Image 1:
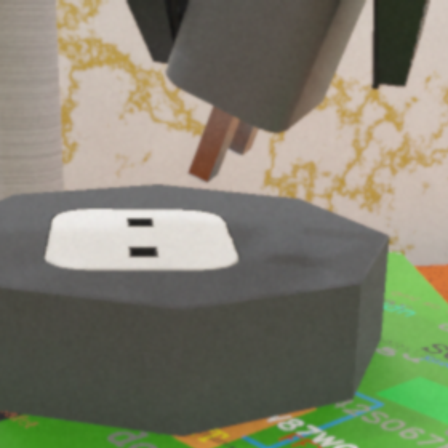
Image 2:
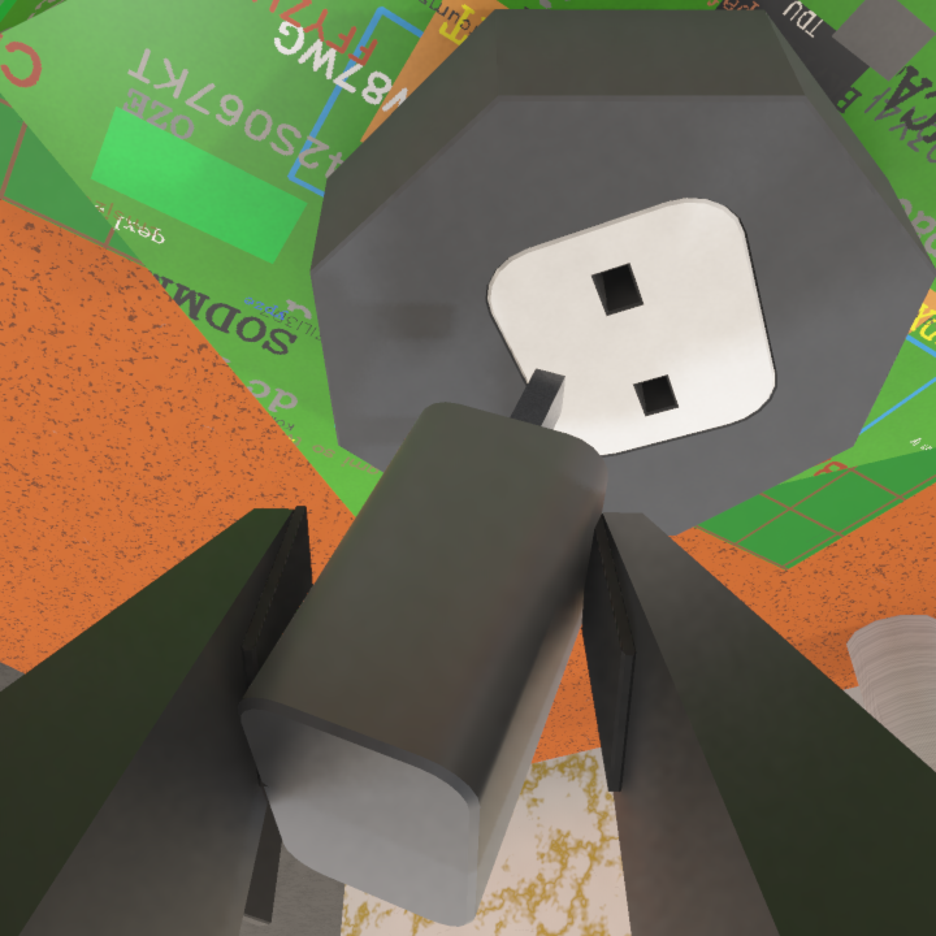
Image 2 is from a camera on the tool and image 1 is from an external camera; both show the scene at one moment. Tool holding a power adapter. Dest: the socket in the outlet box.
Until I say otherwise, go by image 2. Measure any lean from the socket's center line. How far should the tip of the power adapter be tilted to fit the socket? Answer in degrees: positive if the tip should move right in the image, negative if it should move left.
-20°
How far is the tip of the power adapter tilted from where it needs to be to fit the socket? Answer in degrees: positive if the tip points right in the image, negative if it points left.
+20°
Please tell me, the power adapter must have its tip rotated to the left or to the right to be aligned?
To the left.
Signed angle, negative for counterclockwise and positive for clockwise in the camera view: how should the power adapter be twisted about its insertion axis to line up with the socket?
-23°
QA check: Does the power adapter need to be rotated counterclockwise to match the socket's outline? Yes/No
Yes
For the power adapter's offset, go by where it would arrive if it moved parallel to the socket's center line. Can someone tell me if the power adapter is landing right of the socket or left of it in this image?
It's landing left of it.
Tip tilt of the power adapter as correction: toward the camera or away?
As correction, the tip should be tilted 7° toward the camera.
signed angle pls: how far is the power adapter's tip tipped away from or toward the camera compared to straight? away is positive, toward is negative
+7°
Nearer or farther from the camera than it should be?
farther
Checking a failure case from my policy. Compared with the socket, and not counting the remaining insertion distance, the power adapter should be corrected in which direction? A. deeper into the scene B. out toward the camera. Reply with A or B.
B
